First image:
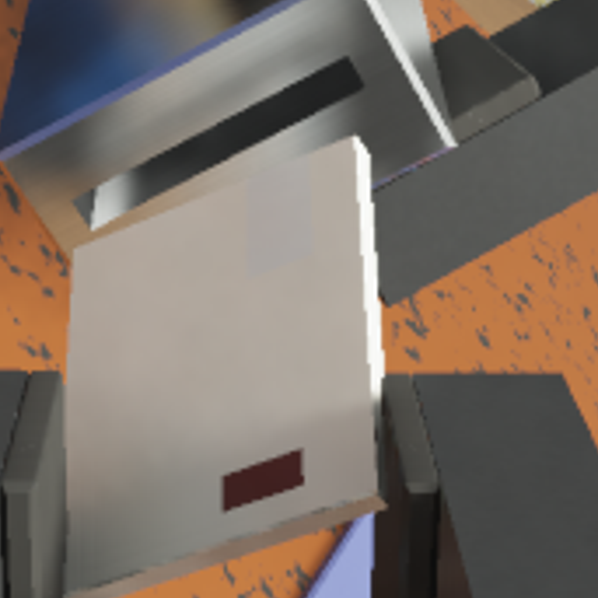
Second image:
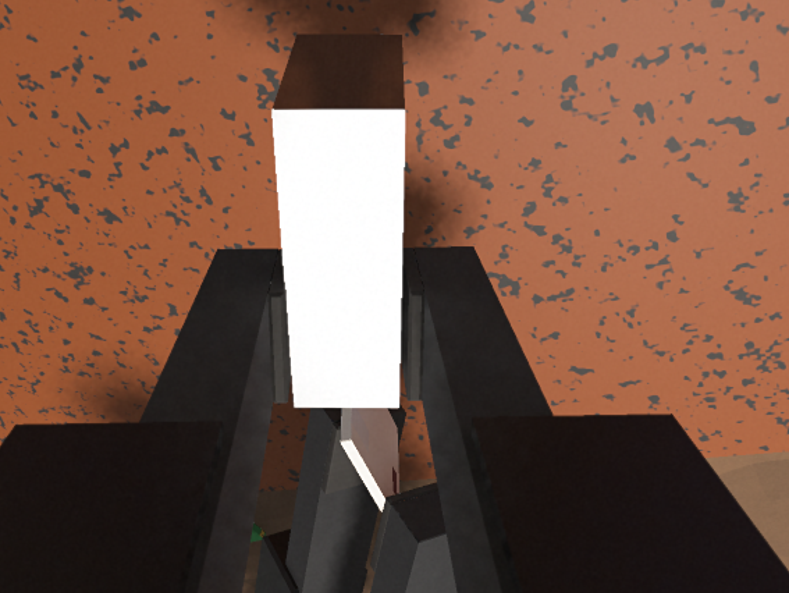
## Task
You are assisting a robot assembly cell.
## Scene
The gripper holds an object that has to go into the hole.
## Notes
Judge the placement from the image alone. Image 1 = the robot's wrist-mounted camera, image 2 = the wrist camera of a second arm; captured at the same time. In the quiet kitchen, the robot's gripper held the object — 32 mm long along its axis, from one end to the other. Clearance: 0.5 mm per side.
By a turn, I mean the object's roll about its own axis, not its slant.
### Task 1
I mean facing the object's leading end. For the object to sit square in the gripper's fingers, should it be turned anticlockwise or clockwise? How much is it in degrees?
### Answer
anticlockwise, 30 degrees
